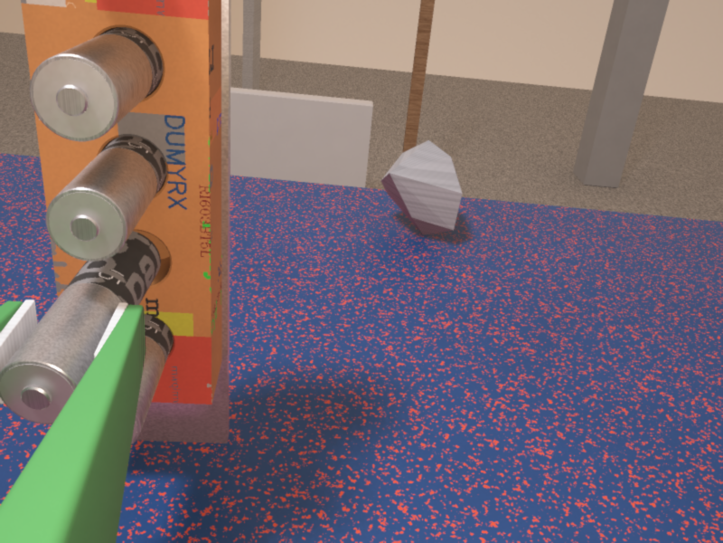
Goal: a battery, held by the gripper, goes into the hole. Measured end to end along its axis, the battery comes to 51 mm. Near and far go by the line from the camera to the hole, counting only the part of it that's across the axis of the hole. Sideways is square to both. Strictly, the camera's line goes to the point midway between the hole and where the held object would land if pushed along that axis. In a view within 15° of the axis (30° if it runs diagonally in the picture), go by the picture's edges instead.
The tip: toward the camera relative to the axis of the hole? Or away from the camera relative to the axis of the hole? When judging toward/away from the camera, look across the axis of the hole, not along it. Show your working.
Tip at (130, 256), hole at (138, 260)
Gap along the axis ≈ 1.8 mm
Pushed straight in, it lands at (132, 253)
Its miss has a component of 3.5 px toward the camera
Scale that way ≈ 3.71 px/mm
Offset = 3.5 / 3.71 = 0.9 mm
=> toward

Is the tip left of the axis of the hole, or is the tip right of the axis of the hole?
left

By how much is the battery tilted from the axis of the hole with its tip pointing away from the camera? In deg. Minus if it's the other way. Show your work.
If it were straight, the battery would be seen about 29° from end-on
It's seen about 34° from end-on
Its rear end leans 34 - 29 = 5° away from the camera, so its tip points toward the camera
=> -5

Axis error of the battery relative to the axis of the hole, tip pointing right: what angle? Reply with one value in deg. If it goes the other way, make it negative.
2
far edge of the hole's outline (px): (124, 283)
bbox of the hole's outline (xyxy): [105, 231, 169, 287]
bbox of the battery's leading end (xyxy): [100, 229, 161, 282]
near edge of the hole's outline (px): (152, 235)
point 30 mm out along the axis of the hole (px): (102, 324)
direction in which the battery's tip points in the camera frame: [0.02, -0.50, 0.86]
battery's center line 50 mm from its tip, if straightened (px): (57, 380)
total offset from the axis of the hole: 2.1 mm
